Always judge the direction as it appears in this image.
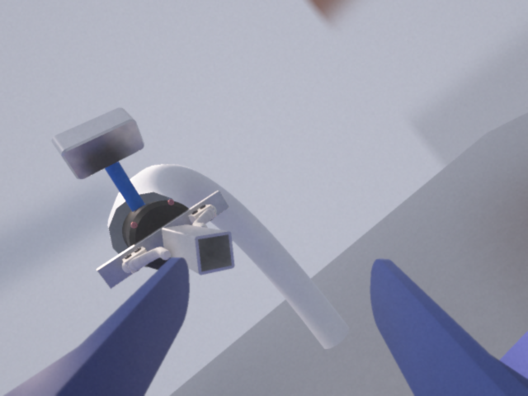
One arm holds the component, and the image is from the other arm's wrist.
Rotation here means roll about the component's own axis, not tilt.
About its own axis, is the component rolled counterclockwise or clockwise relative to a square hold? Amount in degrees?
clockwise, 26°
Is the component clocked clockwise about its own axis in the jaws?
yes
